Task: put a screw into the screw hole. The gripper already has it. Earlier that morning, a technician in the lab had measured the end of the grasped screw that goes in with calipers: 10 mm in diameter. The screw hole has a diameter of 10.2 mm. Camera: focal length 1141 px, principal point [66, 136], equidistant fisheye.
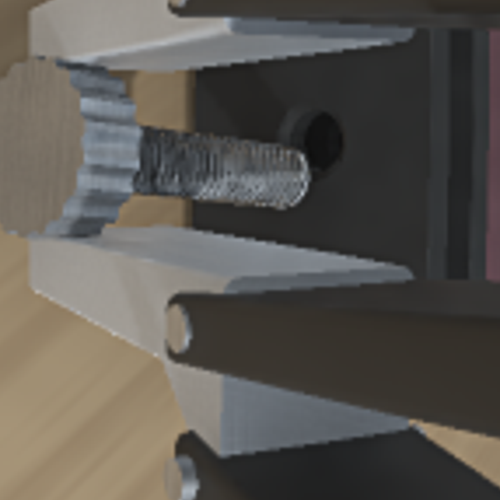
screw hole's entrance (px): [311, 141]
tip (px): [287, 177]
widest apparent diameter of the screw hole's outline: 63 px
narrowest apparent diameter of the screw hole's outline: 53 px
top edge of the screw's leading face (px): [289, 147]
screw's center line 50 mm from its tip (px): [36, 147]
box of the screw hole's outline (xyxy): [285, 109, 337, 172]
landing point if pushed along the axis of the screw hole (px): [305, 177]
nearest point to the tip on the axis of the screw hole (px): [293, 140]

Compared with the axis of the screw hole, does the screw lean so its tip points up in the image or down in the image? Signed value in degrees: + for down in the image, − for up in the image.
+4

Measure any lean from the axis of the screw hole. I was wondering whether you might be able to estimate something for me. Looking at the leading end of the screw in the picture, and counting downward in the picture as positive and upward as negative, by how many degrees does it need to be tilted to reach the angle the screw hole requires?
-4°

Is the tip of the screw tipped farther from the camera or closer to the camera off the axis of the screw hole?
closer

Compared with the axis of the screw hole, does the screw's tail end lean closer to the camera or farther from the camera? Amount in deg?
farther, 8 degrees

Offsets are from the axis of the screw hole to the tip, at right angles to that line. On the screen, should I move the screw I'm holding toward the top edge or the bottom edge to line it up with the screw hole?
top

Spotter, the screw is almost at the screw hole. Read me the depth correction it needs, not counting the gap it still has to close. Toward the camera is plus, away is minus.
+1.0 mm

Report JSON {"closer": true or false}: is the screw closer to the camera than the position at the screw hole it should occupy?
{"closer": false}
